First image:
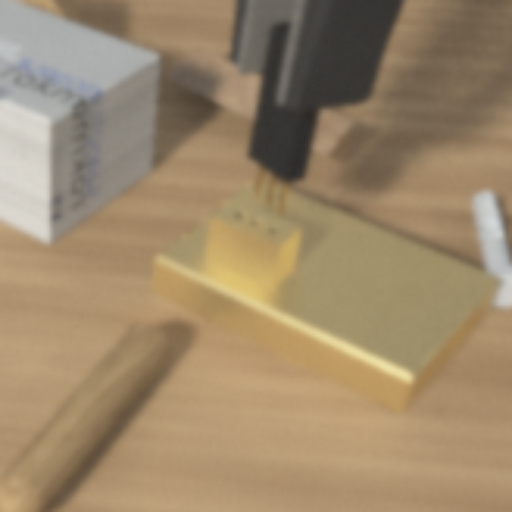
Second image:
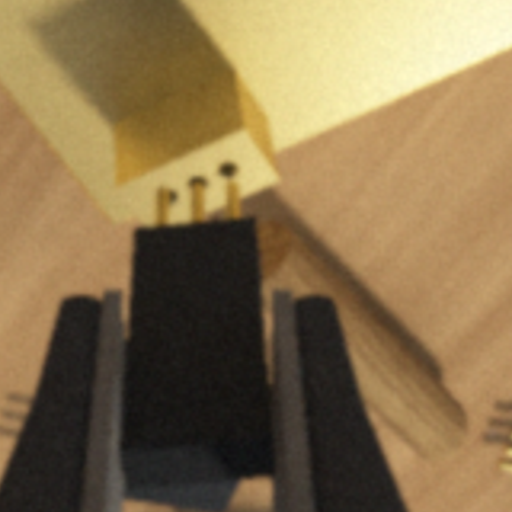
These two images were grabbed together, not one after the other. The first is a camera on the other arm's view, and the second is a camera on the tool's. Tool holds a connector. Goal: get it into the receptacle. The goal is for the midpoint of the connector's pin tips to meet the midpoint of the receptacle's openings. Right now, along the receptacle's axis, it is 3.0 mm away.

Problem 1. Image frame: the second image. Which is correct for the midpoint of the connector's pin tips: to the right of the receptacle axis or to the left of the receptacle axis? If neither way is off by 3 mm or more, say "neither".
neither
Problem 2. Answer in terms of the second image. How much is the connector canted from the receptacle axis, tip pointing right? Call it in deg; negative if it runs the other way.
4
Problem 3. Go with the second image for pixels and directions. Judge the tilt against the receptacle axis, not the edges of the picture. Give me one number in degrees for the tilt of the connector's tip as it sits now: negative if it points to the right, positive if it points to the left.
-4°
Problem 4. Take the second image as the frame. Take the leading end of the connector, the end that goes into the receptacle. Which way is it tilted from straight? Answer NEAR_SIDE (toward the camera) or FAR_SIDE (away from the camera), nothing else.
FAR_SIDE
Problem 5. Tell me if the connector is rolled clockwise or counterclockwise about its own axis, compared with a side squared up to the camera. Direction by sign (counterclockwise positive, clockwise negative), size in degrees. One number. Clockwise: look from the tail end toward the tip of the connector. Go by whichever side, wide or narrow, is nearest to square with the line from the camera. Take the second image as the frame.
6
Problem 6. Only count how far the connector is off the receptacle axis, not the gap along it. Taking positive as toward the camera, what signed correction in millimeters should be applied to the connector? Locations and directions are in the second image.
-2.2 mm
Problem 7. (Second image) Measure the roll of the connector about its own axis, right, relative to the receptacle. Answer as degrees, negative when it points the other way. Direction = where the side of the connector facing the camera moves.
22
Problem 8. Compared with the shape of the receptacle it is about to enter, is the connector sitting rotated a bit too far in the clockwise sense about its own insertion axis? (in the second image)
Yes
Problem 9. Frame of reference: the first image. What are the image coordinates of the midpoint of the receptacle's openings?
(256, 221)
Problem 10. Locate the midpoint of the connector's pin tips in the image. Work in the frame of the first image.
(268, 205)
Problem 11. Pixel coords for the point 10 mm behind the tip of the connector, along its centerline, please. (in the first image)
(278, 155)
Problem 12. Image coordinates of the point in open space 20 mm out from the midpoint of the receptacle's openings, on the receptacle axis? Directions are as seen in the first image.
(271, 125)
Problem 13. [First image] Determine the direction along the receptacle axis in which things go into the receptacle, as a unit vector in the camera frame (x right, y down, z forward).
[-0.02, 0.71, 0.71]
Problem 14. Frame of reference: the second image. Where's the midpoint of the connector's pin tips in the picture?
(197, 188)
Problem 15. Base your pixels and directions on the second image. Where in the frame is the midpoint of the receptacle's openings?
(197, 184)
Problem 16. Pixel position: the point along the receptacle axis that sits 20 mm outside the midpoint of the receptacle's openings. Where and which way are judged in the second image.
(213, 345)
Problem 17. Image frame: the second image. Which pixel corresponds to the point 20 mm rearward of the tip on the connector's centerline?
(197, 341)
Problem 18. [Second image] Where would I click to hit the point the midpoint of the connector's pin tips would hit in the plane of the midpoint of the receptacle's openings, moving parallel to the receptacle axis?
(195, 167)
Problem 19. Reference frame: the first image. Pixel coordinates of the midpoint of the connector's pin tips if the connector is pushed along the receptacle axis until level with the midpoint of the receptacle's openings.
(265, 218)
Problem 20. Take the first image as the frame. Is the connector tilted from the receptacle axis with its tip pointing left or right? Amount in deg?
2 degrees left
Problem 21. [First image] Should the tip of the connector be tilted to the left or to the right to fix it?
The tip should be tilted to the right.
